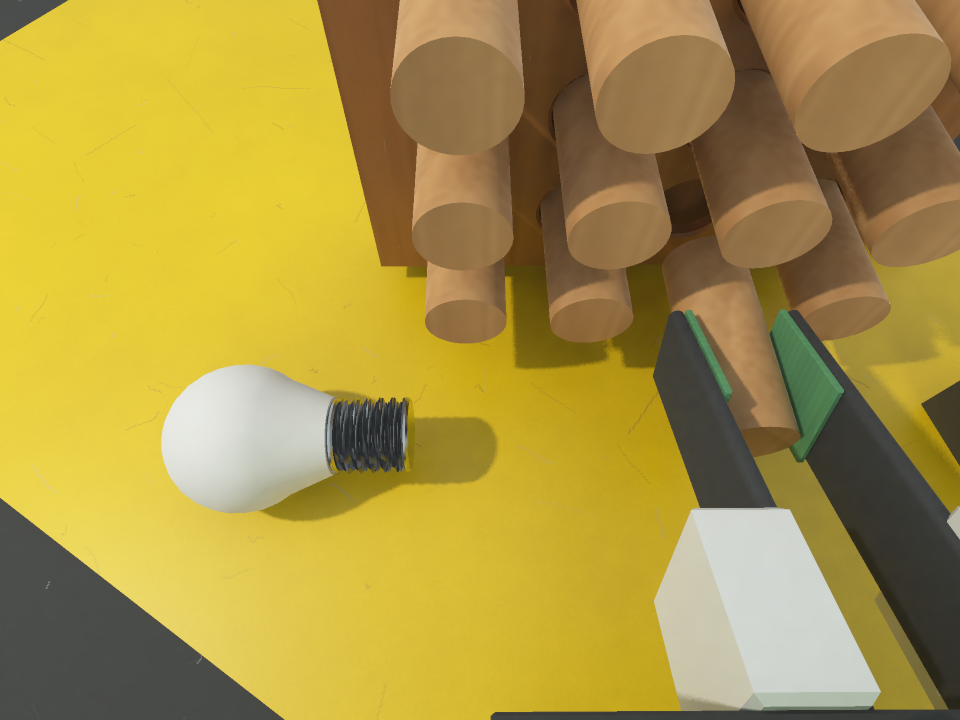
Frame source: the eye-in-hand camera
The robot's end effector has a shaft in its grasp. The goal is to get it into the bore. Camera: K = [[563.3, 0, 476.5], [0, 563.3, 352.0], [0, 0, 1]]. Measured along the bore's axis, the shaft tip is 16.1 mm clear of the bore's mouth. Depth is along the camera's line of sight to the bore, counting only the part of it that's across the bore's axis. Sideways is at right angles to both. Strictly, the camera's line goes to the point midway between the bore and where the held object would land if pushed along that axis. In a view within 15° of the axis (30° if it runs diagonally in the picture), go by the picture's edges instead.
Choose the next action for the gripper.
It's lined up and straight, so push it straight in.
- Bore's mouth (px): [688, 210]
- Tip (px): [701, 261]
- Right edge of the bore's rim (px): [729, 197]
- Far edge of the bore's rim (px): [694, 233]
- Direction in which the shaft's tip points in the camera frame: [-0.01, -0.87, 0.49]
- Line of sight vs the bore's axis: 50 degrees
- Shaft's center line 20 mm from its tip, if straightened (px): [720, 334]
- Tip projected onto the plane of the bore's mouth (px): [688, 210]
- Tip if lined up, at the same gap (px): [701, 261]
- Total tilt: 0 degrees
